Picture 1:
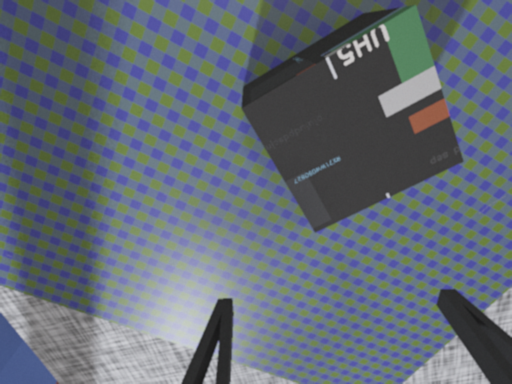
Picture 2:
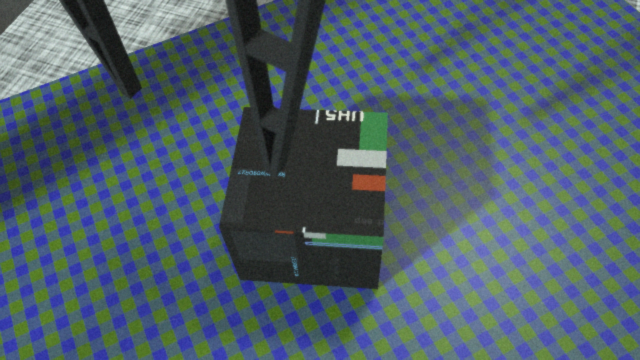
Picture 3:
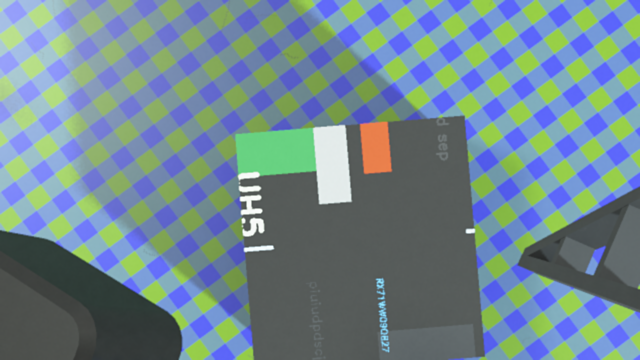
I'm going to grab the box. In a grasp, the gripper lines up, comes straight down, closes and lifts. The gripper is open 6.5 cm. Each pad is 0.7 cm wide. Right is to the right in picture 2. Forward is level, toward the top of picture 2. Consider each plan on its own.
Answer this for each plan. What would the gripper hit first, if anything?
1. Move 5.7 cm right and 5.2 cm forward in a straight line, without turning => Nothing
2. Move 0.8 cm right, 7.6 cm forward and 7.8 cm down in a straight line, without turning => The box
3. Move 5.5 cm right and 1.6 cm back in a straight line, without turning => Nothing
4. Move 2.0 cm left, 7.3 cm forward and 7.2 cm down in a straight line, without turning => The box
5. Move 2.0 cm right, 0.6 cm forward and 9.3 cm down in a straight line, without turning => The box
